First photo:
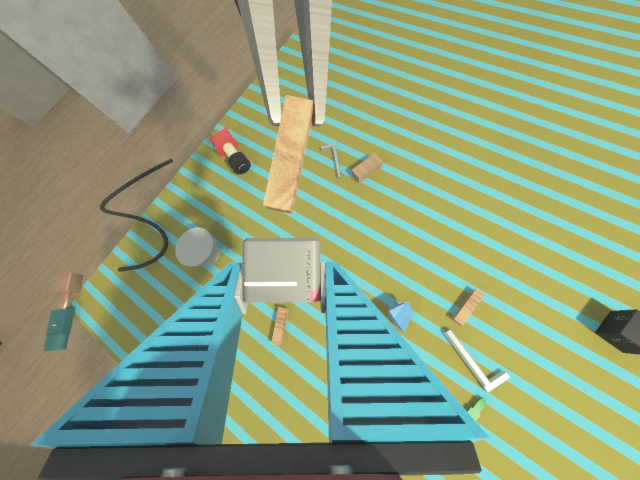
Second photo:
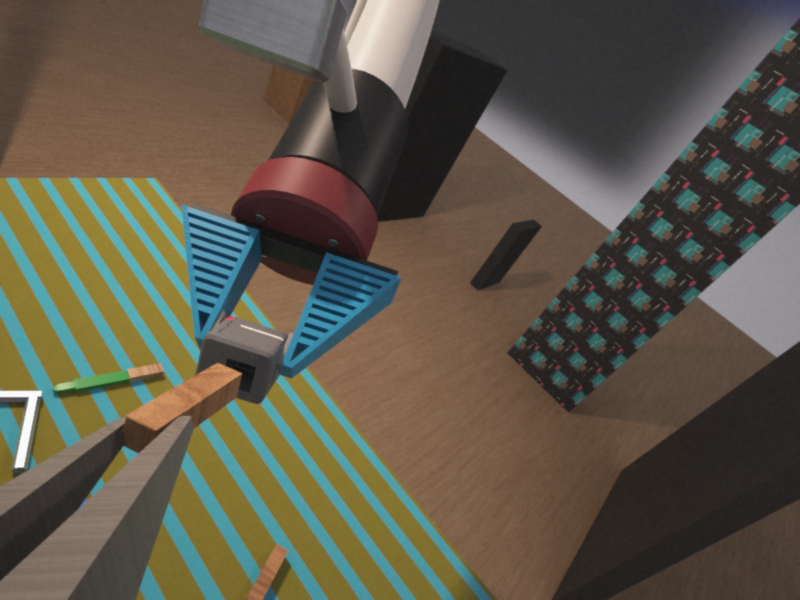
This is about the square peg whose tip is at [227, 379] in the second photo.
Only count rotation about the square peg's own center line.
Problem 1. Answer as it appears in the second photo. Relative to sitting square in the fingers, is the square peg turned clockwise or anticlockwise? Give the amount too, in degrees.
clockwise, 18°
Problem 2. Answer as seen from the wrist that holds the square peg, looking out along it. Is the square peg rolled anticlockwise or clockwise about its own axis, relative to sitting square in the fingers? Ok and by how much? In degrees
clockwise, 18°
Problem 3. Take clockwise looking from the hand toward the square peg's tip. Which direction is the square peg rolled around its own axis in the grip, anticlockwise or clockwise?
clockwise
